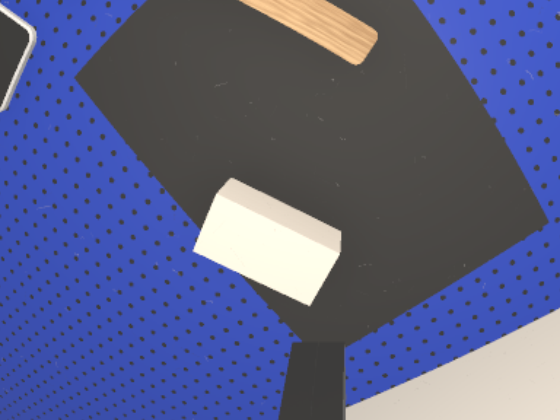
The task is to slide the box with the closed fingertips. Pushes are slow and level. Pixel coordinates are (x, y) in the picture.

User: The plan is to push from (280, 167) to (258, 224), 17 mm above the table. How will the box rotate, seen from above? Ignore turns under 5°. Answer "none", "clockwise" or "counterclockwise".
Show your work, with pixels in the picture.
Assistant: In the picture, it goes mostly down.
The center of mass is at (269, 240).
The push's line passes left of the center of mass.
Pushing down, left of the center of mass, turns it counterclockwise.
Answer: counterclockwise
